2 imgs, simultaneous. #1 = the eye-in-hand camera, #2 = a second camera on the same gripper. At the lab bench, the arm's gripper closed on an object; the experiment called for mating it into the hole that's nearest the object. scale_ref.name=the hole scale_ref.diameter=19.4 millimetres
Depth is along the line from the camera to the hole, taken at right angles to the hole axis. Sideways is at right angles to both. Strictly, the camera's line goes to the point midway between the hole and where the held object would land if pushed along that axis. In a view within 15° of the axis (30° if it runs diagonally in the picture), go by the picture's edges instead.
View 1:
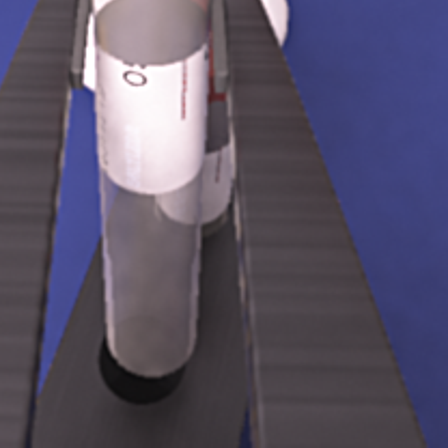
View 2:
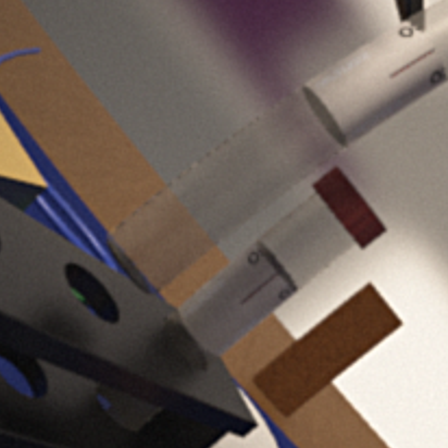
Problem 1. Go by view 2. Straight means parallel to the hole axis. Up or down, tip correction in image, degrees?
Down 3°

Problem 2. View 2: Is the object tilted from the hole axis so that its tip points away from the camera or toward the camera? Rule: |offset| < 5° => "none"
Toward
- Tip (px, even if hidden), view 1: [151, 336]
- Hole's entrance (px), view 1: [142, 358]
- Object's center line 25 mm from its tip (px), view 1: [151, 264]
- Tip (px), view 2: [128, 266]
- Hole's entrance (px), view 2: [92, 292]
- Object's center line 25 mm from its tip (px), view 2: [211, 199]
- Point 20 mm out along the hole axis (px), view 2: [150, 237]
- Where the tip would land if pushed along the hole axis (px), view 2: [95, 298]
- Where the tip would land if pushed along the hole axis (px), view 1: [151, 359]

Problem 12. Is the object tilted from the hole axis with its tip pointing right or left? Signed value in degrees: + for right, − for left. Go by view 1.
1

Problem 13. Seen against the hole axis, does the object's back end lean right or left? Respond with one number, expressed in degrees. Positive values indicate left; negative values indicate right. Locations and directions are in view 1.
1
